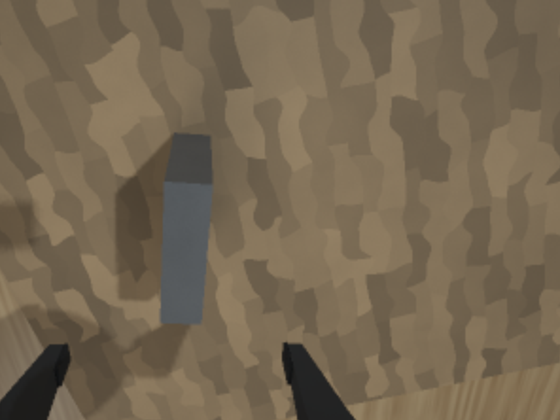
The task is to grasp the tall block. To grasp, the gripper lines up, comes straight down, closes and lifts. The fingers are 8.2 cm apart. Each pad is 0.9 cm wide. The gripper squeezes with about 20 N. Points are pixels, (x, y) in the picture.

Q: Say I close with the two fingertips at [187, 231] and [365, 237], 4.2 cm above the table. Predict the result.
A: A finger hits the tall block on the way in.
